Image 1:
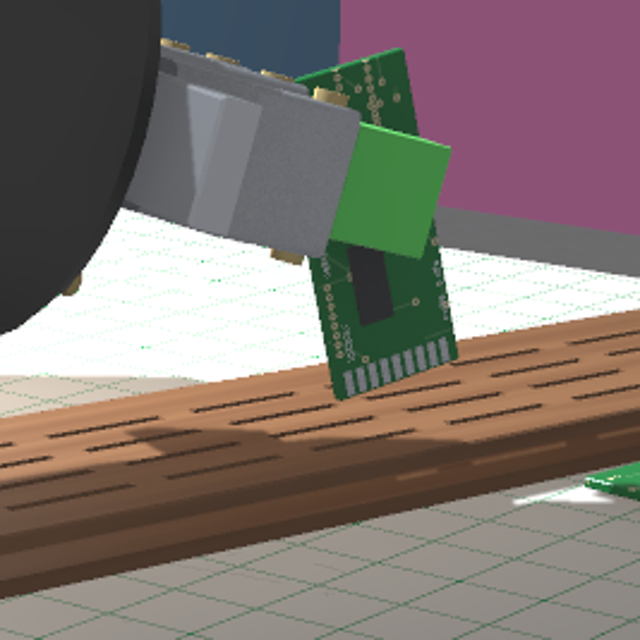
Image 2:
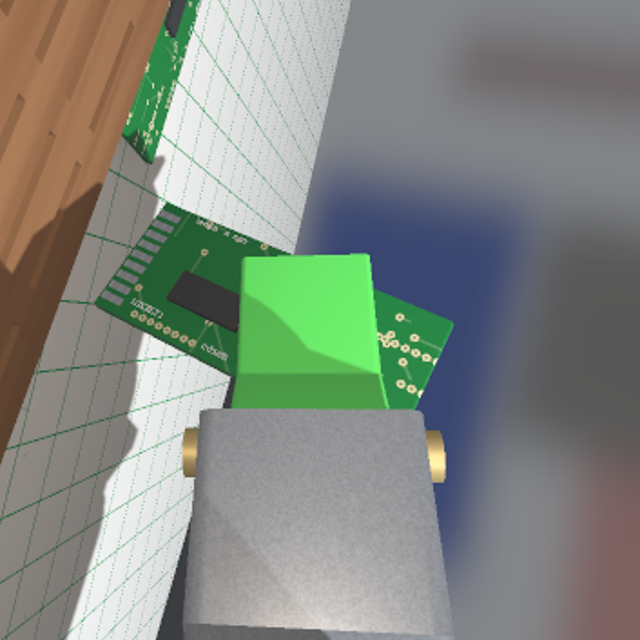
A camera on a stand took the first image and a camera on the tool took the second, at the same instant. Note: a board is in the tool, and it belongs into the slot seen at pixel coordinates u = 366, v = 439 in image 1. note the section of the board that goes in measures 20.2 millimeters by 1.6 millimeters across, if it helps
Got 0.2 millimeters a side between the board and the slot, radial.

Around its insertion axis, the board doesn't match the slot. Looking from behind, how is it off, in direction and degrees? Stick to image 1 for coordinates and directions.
Clockwise by 11°
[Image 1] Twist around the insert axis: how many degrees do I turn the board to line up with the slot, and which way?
11°, counterclockwise
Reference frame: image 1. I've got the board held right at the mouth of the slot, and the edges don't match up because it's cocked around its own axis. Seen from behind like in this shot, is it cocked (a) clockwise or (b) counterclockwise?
a
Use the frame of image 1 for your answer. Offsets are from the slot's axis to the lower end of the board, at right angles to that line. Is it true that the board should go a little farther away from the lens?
Yes
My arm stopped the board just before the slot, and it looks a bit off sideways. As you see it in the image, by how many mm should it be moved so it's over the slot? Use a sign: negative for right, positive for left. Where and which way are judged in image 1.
+4 mm
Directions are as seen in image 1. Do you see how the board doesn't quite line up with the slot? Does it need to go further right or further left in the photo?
It needs to go further left.
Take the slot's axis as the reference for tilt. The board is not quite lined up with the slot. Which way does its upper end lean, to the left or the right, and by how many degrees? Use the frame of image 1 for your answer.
To the left, 11°
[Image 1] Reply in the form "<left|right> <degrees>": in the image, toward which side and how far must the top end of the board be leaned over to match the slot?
right 11
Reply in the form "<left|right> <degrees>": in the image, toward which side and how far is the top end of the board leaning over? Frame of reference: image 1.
left 11
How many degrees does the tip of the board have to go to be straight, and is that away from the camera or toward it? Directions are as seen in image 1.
6°, toward the camera
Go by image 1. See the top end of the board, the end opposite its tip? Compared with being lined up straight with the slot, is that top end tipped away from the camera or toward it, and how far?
Toward the camera, 6 degrees.
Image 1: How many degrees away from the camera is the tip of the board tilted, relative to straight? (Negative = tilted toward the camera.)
6°
